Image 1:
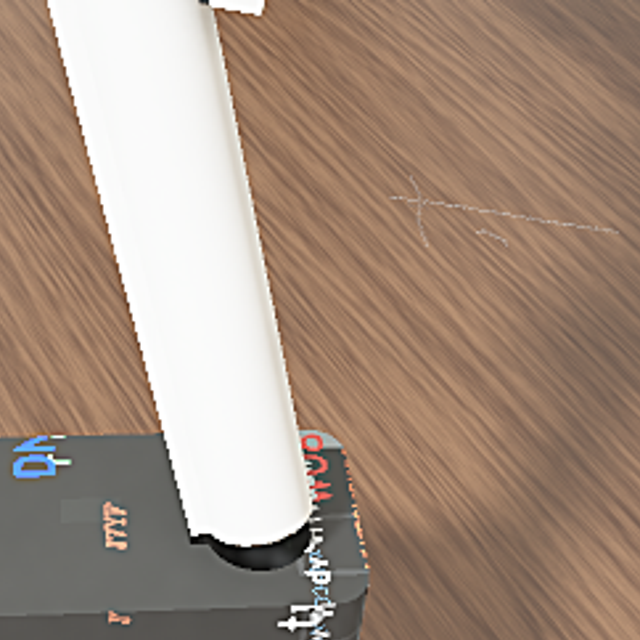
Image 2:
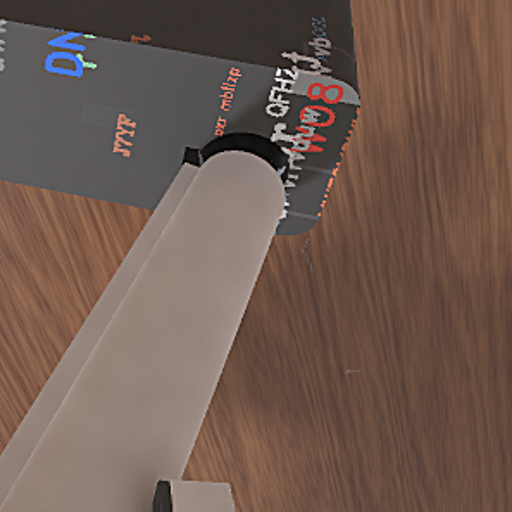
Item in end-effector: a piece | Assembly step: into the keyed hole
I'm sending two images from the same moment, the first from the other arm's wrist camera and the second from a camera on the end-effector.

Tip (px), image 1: (261, 517)
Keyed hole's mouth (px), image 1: (258, 531)
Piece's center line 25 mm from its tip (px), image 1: (211, 303)
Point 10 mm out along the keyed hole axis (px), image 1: (264, 464)
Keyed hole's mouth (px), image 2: (243, 167)
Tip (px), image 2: (240, 190)
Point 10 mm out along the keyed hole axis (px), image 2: (239, 222)
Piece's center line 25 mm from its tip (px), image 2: (188, 298)
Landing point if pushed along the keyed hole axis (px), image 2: (241, 172)
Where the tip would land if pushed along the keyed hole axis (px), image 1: (259, 538)
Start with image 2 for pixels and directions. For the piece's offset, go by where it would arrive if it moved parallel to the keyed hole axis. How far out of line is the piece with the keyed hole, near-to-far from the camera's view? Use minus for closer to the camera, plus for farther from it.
+1.1 mm
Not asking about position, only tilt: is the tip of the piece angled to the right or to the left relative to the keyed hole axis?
Right
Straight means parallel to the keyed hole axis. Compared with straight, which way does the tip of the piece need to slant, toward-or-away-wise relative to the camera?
Toward the camera
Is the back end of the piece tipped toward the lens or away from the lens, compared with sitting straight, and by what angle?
Toward the lens, 15°
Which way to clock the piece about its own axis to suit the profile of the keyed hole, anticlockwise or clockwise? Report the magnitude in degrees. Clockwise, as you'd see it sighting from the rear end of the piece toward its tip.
Anticlockwise, 1 deg
